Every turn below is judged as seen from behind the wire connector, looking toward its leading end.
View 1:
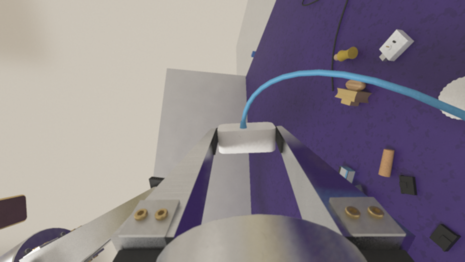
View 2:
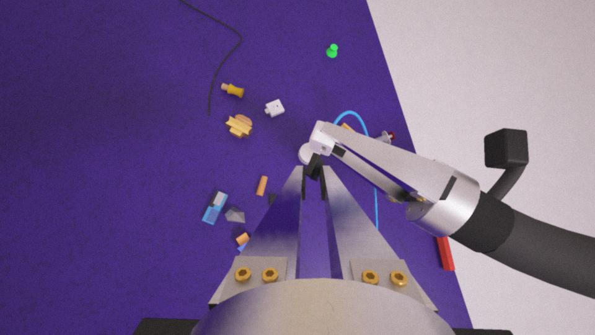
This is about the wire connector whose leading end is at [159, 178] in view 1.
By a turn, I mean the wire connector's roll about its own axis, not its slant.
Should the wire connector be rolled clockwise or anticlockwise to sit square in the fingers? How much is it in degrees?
Clockwise, 14°
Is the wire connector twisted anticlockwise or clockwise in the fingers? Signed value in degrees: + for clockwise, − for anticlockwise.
-14
